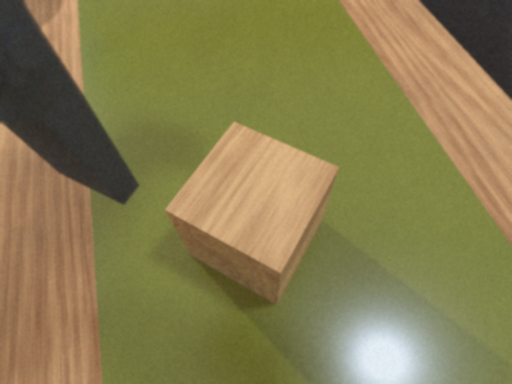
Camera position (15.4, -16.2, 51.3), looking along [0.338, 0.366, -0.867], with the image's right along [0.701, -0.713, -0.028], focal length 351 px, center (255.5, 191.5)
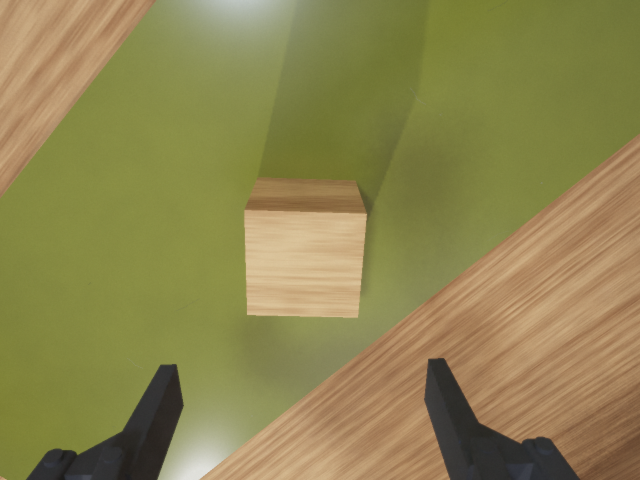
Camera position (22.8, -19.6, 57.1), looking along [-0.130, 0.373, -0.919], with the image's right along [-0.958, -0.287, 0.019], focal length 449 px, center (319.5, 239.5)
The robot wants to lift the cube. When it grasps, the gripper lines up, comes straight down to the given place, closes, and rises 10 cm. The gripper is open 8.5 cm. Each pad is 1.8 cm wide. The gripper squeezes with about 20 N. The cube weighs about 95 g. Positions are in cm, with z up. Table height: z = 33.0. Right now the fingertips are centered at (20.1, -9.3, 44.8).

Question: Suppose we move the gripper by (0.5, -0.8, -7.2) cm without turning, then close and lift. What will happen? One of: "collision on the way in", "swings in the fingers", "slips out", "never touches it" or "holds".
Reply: holds
